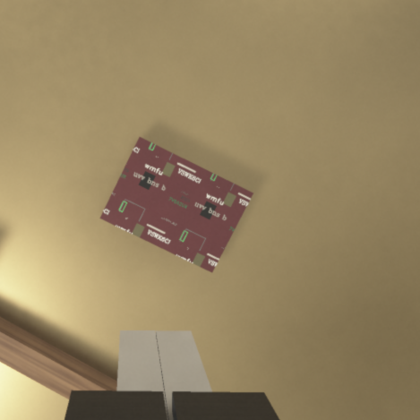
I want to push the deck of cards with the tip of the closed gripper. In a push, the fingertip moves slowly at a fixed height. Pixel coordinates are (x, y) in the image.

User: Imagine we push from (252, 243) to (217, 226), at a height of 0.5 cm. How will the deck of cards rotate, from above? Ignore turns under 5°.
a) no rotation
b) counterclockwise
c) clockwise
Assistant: a

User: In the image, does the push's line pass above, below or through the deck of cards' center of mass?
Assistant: Through it
